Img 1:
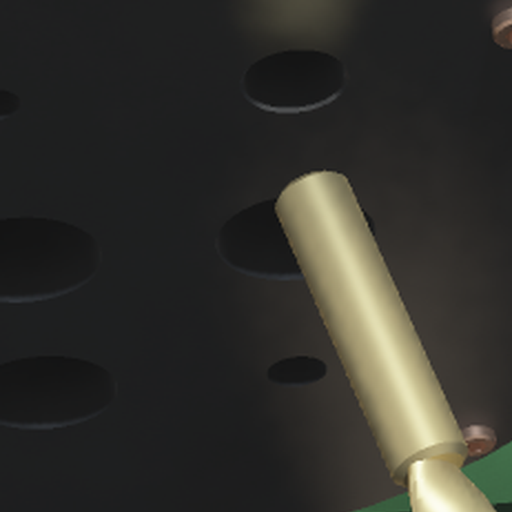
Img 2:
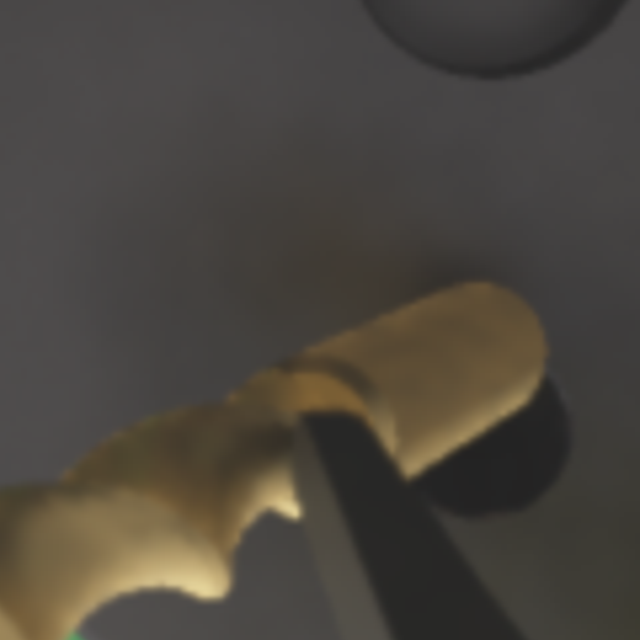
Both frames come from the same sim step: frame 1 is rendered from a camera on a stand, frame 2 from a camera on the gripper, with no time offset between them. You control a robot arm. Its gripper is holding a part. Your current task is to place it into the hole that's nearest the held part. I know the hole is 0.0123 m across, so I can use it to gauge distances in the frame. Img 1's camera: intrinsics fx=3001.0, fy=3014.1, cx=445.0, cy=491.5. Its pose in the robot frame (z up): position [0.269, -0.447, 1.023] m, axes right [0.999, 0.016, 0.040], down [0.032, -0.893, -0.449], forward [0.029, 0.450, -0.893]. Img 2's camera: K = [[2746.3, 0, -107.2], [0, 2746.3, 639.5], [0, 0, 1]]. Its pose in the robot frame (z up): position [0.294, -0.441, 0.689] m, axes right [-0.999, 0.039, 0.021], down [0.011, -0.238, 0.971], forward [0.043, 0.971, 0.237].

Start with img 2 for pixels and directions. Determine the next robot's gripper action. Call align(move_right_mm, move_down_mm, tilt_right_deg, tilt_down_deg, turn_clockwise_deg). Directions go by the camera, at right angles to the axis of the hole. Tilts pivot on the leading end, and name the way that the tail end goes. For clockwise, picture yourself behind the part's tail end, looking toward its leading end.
align(0.9, 7.5, 15, 0, 0)
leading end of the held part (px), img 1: (309, 190)
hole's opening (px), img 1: (294, 81)
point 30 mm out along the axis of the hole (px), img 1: (319, 297)
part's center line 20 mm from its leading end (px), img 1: (369, 325)
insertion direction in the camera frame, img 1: [-0.12, -0.89, 0.44]
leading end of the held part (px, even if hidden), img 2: (479, 349)
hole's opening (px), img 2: (482, 432)
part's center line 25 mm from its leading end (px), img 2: (382, 401)
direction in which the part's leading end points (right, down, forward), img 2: [0.42, -0.22, 0.88]
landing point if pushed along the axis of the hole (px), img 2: (475, 329)
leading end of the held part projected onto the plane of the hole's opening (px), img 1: (300, 116)
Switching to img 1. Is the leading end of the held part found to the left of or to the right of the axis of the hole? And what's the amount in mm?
0.2 mm right
